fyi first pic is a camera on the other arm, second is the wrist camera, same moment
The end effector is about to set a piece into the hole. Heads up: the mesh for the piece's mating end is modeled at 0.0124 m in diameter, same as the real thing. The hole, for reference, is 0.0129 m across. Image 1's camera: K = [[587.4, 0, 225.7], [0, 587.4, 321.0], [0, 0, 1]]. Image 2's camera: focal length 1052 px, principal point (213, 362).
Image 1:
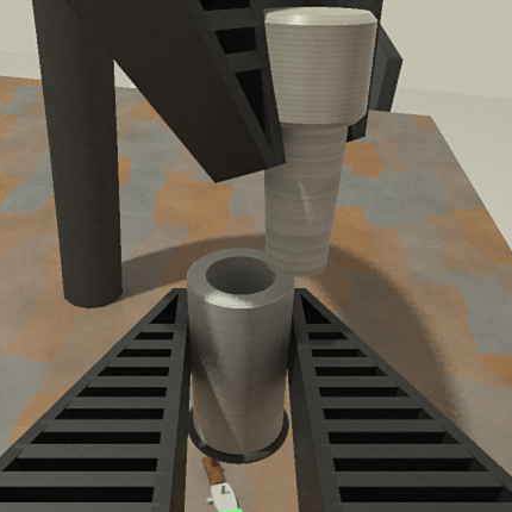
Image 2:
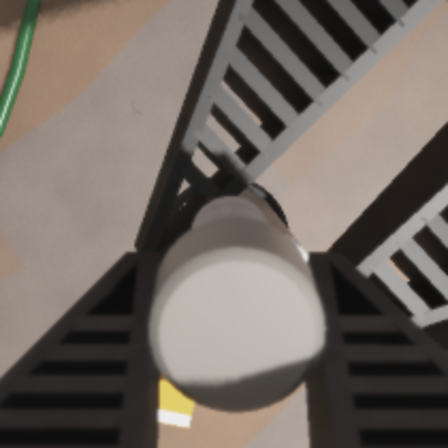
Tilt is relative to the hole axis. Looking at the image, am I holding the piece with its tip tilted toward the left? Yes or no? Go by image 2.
No

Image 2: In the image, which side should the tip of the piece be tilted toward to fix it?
Left

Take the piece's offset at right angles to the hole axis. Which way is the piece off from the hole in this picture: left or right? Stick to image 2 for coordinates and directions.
left

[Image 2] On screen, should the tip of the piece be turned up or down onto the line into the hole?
down

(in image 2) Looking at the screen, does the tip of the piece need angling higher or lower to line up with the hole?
Lower

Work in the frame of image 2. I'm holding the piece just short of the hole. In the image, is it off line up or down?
up

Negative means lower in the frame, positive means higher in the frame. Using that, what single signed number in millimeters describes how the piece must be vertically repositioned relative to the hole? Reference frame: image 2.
-10 mm
